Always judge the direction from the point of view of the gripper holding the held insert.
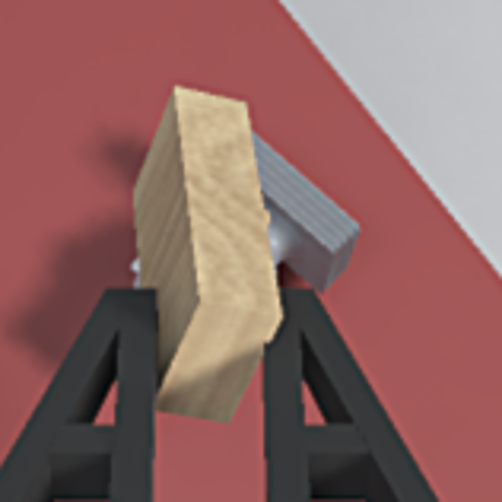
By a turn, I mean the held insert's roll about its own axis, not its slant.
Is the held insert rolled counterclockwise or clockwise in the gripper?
Clockwise
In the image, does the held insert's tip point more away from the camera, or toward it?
Away
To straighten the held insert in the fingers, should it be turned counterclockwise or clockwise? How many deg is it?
Counterclockwise, 19 deg
